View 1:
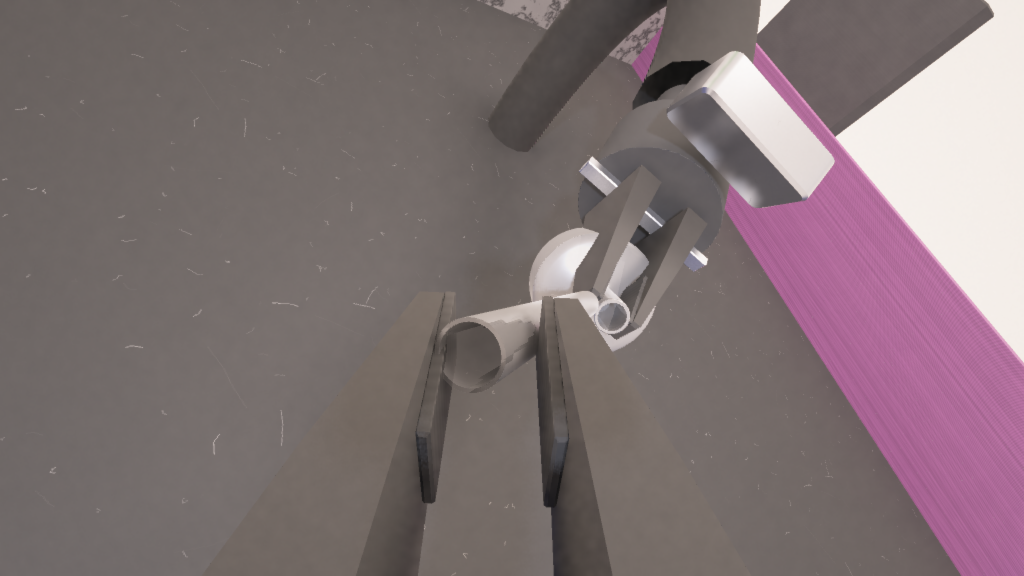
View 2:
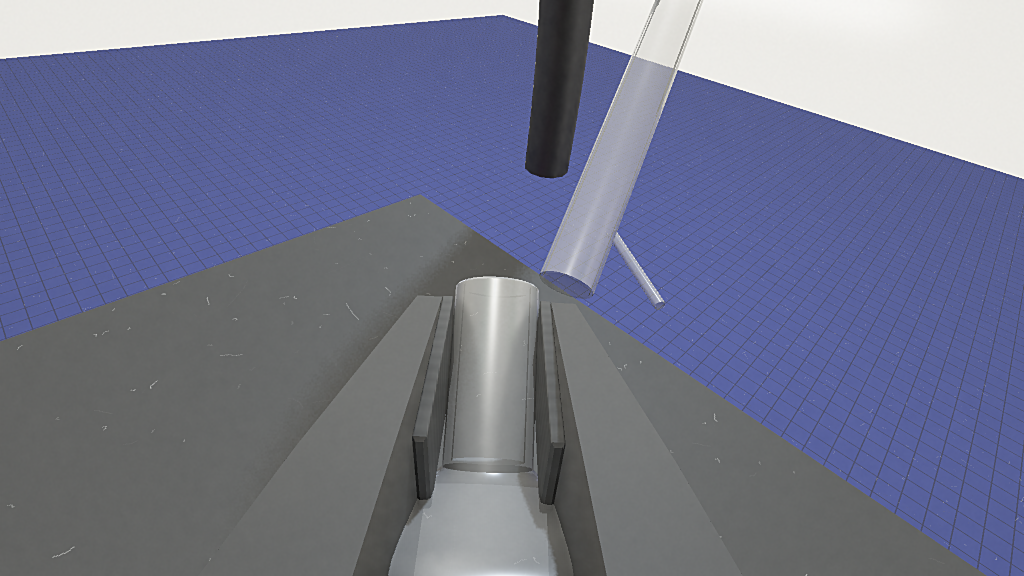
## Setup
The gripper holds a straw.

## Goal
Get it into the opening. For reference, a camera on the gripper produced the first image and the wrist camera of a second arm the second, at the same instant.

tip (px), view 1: (585, 304)
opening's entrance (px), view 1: (612, 317)
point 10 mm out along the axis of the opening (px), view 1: (617, 323)
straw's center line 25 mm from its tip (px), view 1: (576, 308)
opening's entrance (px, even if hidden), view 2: (497, 288)
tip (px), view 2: (566, 285)
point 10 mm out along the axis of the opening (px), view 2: (500, 237)
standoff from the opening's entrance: 2.0 mm
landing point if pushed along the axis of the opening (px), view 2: (565, 295)
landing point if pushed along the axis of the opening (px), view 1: (584, 302)

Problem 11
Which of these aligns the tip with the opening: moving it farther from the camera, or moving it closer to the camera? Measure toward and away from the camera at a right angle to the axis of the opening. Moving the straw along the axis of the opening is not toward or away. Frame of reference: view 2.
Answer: closer

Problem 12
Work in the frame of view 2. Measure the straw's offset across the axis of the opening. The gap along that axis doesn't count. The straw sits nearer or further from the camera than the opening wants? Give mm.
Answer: Further, 3.8 mm.

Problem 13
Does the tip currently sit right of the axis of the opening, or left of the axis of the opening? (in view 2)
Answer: right

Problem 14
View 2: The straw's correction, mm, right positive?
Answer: -12.8 mm

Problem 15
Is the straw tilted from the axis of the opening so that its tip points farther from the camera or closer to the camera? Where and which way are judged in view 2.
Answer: closer

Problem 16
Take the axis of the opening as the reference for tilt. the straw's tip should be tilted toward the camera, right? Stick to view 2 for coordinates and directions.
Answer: no

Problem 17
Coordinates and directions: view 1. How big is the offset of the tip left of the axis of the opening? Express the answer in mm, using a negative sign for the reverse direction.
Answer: +11.9

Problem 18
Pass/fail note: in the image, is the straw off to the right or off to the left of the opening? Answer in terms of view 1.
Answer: Off to the left

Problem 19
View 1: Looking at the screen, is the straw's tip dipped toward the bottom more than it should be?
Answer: Yes

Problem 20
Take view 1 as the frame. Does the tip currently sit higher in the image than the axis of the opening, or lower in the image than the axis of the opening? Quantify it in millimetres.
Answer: 6.1 mm higher
